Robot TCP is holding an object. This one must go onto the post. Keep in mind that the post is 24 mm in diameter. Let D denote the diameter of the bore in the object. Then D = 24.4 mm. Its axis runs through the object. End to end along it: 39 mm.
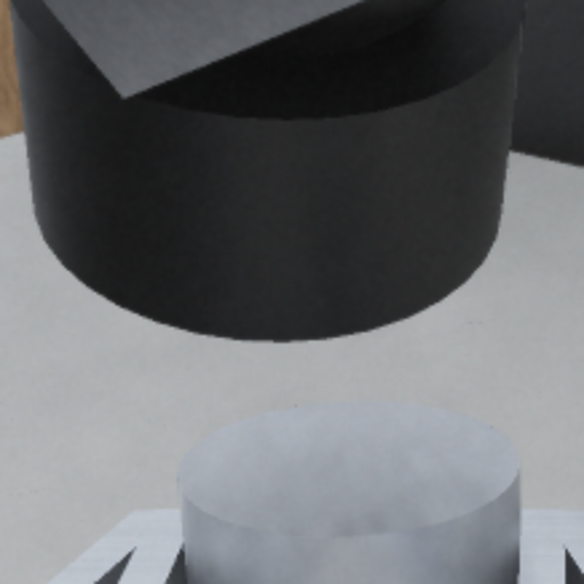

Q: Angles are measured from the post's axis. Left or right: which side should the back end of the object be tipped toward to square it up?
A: Left
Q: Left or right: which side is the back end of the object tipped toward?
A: Right
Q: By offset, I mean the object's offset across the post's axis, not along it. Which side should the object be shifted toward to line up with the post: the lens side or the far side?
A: the lens side
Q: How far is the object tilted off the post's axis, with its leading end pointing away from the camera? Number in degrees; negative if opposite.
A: 21
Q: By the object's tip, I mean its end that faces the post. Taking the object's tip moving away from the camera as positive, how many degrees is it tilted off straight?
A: 21°
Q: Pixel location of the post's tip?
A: (350, 463)
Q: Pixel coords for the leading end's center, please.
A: (271, 193)
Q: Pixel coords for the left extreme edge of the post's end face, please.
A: (177, 472)
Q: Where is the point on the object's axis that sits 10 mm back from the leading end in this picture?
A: (271, 73)
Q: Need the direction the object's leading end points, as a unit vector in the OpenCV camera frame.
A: [-0.11, 0.68, 0.72]
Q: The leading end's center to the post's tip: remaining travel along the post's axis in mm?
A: 16.0 mm
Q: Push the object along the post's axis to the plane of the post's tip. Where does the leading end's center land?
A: (285, 400)
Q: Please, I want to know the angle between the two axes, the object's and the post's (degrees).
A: 22
